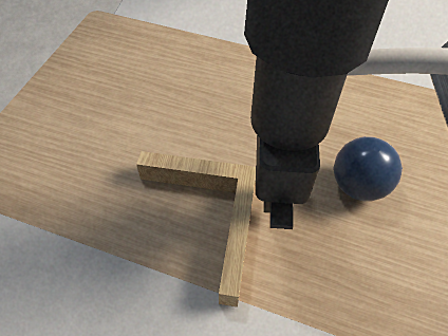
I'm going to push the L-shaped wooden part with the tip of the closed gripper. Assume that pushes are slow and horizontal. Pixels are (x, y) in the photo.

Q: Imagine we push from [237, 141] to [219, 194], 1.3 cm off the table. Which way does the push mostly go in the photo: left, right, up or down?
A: down

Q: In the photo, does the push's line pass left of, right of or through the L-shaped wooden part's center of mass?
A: Through it

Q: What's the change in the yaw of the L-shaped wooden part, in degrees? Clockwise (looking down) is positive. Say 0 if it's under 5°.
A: 0
